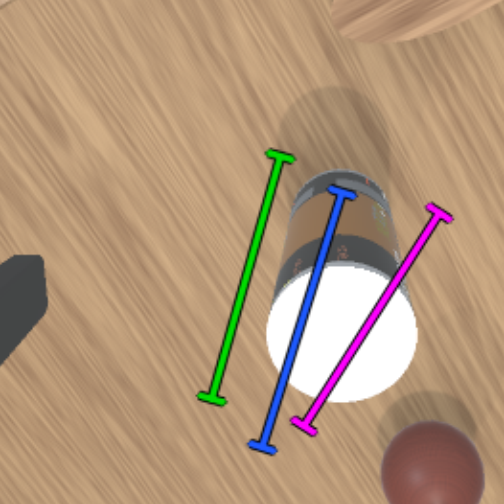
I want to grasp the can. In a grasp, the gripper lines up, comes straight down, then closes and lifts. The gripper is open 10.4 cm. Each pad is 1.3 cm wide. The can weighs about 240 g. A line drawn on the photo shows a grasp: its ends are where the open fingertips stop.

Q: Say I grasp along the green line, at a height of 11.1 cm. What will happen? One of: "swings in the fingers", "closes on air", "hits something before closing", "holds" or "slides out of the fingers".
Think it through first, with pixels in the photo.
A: Open fingertips: (211, 398) and (280, 156)
Way in: clear.
Between the pads: nothing. They close 0.5 cm to the side of it.
Answer: closes on air
